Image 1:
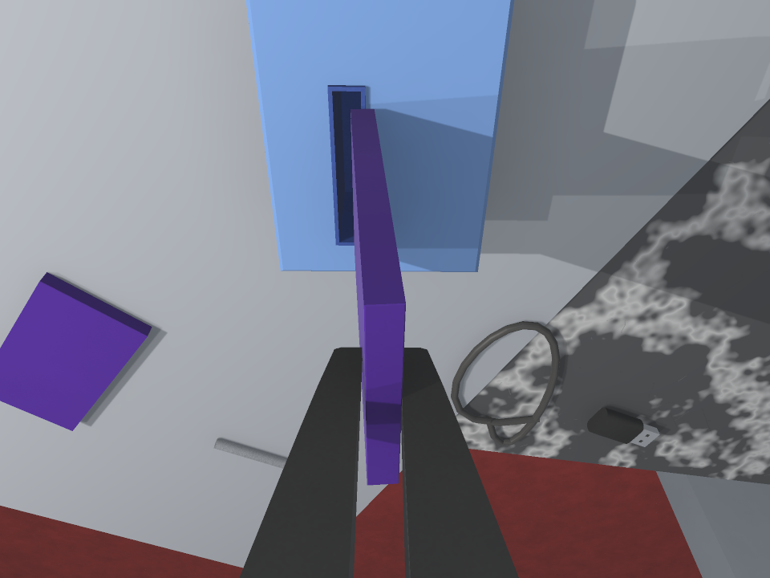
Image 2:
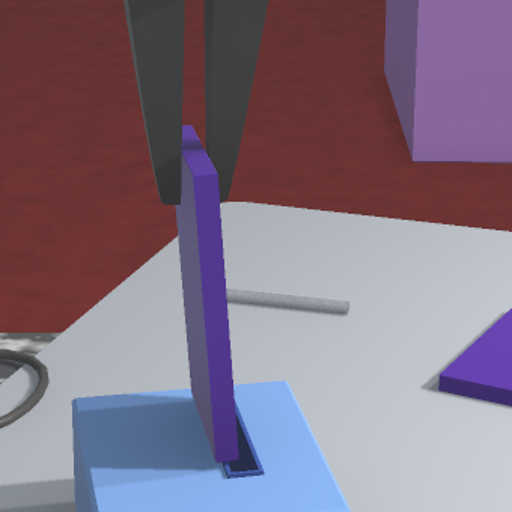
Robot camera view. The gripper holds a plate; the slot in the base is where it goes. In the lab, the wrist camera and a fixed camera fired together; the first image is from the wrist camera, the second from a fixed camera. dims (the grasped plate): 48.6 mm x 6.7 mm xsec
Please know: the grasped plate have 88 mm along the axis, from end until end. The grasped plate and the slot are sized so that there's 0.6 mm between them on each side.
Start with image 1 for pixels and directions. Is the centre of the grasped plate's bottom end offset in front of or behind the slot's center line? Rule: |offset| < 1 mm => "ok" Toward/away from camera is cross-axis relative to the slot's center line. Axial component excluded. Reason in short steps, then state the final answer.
Image 1: tip at (363, 187), slot at (349, 173)
Image 2: tip at (214, 425), slot at (230, 433)
Let g be the gap along the axis, d the offset away from image 1's camera, and s the offset to the right in image 1
s ≈ 4.7 mm
In image 1 it looks 3.5 mm out along the axis: 0.45 g + 0.89 d - 0.03 s = 3.5
In image 2 it looks 2.6 mm out along the axis: 0.9 g + 0.44 d - 0.03 s = 2.6
Solving: g = 1.4 mm, d = 3.4 mm
Answer: behind
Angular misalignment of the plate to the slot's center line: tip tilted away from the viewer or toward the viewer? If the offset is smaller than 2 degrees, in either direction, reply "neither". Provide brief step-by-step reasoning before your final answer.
If it were straight, the plate would be seen about 28° from end-on
It's seen about 27° from end-on
Its back end leans 28 - 27 = 1° toward the viewer, so its tip points away from the viewer
Answer: neither
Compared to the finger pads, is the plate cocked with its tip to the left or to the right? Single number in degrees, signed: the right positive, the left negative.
-4
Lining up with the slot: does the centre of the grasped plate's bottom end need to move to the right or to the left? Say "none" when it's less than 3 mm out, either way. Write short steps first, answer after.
Tip at (363, 187), slot at (349, 173)
Gap along the axis ≈ 1.5 mm
Pushed straight in, it lands at (363, 184)
Its miss has a component of 15.5 px to the right
Scale that way ≈ 3.27 px/mm
Offset = 15.5 / 3.27 = 4.7 mm
Answer: left
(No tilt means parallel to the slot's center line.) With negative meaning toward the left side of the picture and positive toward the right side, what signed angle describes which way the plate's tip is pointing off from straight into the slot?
-4°
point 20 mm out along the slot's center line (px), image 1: (345, 206)
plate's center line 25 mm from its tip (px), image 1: (367, 229)
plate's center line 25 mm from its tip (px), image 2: (208, 349)
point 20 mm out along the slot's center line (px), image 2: (230, 372)
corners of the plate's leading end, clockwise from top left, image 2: (191, 393), (212, 389), (239, 459), (216, 463)
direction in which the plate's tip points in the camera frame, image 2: [0.02, 0.94, 0.34]
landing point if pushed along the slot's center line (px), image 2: (214, 429)
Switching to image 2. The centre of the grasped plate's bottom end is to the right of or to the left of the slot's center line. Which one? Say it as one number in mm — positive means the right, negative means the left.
-4.9
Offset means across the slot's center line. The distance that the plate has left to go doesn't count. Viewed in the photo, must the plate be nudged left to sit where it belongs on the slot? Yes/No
No
